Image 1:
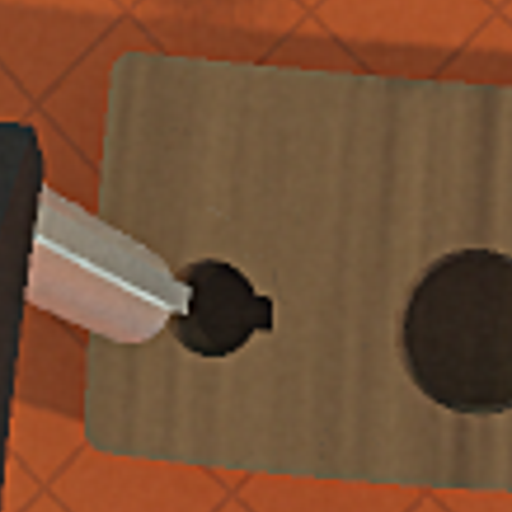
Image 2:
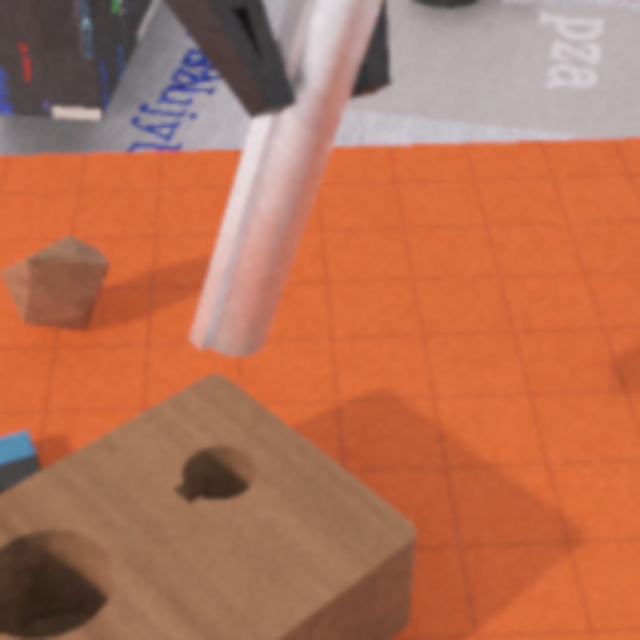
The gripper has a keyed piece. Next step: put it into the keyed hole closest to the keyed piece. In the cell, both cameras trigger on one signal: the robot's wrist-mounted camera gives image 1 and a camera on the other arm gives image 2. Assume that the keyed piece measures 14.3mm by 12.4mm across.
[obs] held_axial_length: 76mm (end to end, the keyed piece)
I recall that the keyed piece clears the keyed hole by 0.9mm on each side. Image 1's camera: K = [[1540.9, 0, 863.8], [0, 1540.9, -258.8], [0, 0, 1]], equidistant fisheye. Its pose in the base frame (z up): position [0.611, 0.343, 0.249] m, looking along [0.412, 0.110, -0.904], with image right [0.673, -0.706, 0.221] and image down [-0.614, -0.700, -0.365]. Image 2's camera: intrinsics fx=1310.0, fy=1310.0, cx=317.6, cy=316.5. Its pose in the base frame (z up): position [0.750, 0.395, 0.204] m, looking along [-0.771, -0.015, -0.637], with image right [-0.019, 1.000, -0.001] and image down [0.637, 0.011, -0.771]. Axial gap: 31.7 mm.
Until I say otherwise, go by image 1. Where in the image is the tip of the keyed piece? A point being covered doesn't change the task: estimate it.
(132, 295)
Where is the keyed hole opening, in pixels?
(210, 308)
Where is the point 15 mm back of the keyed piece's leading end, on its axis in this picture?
(77, 267)
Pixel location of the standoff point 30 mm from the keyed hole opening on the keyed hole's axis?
(165, 304)
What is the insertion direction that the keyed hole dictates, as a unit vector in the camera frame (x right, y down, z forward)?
[-0.22, 0.37, 0.90]
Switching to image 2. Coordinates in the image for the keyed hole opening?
(219, 472)
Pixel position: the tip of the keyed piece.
(230, 335)
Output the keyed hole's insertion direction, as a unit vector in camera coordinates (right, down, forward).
[0.00, 0.77, 0.64]
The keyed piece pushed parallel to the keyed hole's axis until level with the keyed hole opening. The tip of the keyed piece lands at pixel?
(237, 464)
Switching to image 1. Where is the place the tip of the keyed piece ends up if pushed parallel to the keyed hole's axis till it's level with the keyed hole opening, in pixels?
(184, 301)
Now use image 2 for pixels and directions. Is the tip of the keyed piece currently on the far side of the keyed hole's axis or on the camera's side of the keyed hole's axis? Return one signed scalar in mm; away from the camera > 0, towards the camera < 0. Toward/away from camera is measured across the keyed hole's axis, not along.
1.9
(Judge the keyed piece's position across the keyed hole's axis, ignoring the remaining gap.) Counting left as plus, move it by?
3.5 mm
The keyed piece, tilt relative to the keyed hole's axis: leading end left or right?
left
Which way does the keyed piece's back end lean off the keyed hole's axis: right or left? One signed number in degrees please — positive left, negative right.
-16.2
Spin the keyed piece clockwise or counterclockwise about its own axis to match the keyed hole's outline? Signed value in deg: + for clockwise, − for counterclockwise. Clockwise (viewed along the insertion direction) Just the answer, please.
-0.7
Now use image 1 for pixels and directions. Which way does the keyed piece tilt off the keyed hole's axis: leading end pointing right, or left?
right
